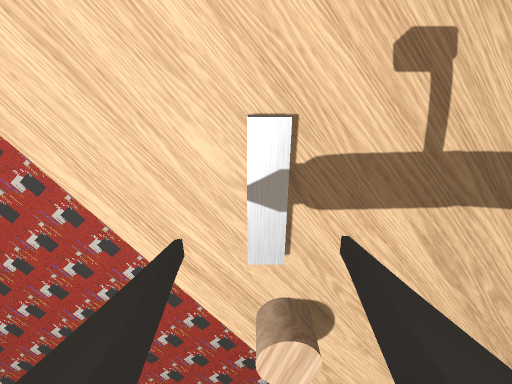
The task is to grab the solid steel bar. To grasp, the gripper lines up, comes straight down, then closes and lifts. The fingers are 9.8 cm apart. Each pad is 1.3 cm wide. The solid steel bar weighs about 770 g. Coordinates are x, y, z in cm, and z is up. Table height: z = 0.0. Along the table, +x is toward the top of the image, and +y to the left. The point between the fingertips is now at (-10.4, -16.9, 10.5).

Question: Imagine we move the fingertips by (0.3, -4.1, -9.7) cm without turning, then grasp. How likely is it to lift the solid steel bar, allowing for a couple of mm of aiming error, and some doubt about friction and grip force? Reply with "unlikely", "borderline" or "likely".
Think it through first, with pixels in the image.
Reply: Open fingertips: (252, 188) and (355, 186)
Their height above the table: 0.8 cm
Way in: a finger hits the solid steel bar at (251, 198).
Answer: unlikely
